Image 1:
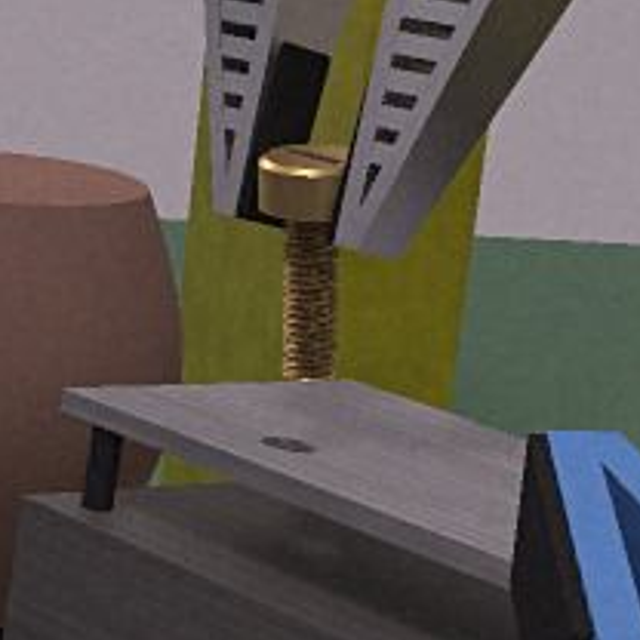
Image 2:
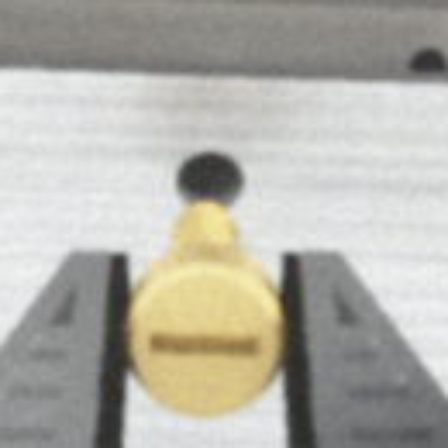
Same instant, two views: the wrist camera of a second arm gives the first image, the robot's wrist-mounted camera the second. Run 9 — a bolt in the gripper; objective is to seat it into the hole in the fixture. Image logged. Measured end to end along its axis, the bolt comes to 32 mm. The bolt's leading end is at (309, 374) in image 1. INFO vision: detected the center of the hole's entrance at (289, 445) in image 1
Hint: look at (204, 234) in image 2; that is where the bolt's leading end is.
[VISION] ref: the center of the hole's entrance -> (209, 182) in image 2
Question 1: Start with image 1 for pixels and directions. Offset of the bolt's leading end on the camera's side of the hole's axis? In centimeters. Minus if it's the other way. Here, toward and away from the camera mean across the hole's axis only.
-0.02
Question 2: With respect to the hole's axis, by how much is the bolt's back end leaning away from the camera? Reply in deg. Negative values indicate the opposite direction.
-10
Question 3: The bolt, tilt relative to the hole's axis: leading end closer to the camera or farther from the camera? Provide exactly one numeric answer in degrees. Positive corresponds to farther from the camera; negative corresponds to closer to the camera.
10
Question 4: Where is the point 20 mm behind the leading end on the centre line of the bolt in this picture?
(311, 240)
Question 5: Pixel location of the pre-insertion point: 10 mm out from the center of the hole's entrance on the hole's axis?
(301, 378)
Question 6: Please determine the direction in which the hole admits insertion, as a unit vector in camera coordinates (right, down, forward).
[-0.16, 0.97, 0.21]
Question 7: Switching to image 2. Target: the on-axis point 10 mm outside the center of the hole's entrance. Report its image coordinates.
(210, 225)
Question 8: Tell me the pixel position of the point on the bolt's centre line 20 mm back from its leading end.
(204, 297)
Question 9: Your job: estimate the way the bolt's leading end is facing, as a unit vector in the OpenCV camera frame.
[0.00, -0.10, 1.00]
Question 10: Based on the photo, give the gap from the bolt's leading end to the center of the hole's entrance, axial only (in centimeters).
1.08
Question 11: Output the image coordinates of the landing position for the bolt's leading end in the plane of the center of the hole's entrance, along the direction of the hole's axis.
(204, 187)
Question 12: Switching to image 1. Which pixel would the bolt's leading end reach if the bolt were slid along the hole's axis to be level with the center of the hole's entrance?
(296, 446)
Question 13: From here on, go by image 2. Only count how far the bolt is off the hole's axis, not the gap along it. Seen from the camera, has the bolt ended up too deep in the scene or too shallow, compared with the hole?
Too deep
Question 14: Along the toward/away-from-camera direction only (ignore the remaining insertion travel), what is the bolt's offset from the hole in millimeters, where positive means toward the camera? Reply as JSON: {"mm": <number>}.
{"mm": -0.7}
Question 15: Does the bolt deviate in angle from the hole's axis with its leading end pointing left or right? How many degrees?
0 deg
